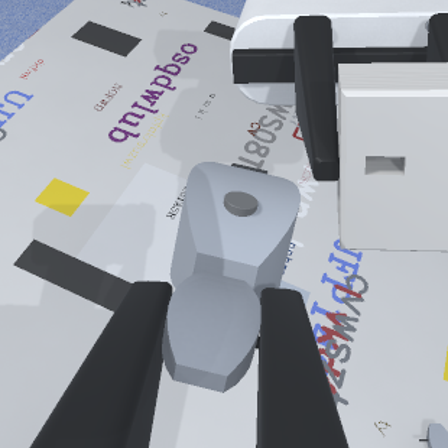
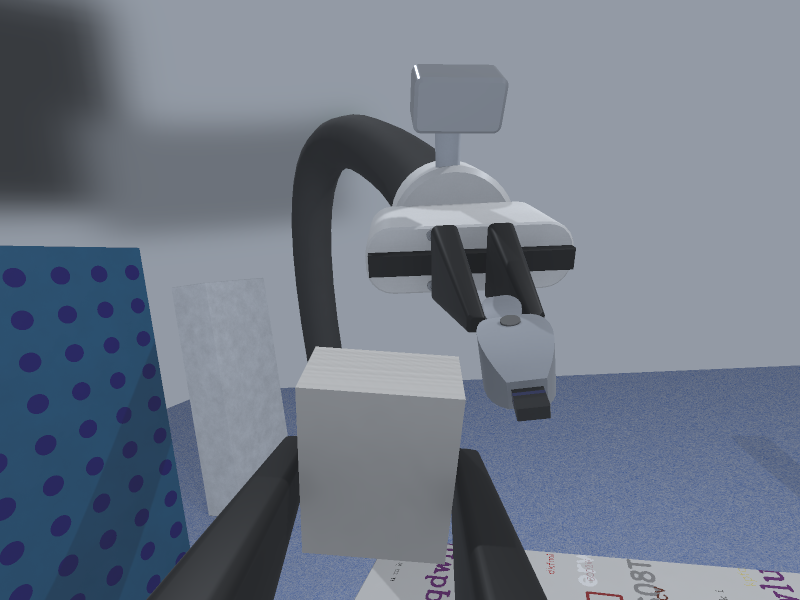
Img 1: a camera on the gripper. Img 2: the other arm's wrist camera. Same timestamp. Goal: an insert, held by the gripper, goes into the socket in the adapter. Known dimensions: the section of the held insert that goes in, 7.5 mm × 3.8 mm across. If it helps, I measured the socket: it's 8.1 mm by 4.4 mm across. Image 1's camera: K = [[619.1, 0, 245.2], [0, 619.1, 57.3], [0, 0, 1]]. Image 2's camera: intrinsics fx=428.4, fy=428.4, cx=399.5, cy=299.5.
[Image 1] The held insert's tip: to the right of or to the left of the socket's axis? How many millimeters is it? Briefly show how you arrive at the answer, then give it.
Leading end at (248, 174), socket at (385, 165)
Gap along the axis ≈ 4.8 mm
Pushed straight in, it lands at (250, 162)
Its miss has a component of 134.4 px left
Scale that way ≈ 4.78 px/mm
Offset = 134.4 / 4.78 = 28.1 mm
Final answer: 28.1 mm left

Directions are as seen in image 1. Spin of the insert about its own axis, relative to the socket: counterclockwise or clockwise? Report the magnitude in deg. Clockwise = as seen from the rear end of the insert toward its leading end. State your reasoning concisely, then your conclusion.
Across its leading end, its midline runs from (230, 170) to (266, 178)
Matched to the socket, that would run from (230, 174) to (266, 174)
So it's rolled about 13° clockwise
Final answer: 13° clockwise

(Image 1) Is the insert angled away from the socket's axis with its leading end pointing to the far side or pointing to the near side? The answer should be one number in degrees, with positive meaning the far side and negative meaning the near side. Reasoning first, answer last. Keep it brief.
Leading end at (248, 174)
50 mm back along its center line: (208, 342)
If it were straight, that would be at (211, 377)
The difference has a component of 32.7 px to the near side
At about 5.93 px/mm, that's 32.7 / 5.93 = 5.5 mm
Its rear end leans asin(5.5 / 50) = 6° that way, so its leading end points to the far side
Final answer: 6

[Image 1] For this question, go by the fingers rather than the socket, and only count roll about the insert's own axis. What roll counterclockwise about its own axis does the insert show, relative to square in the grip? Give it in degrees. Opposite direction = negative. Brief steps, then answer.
Across its leading end, its midline runs from (230, 170) to (266, 178)
Square in the fingers, that would run from (230, 173) to (266, 176)
So it's rolled about 9° clockwise
Final answer: -9
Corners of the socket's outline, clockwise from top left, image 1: (365, 156), (405, 156), (404, 175), (365, 174)
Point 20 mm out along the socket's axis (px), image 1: (397, 223)
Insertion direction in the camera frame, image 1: [0.10, -0.35, 0.93]
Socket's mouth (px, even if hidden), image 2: (408, 419)
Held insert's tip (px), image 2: (533, 413)
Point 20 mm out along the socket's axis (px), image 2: (410, 371)
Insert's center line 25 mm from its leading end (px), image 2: (513, 350)
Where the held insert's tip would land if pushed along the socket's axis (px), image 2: (539, 427)

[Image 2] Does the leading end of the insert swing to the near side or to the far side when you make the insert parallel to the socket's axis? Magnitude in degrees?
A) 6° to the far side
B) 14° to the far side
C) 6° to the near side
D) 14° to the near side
C
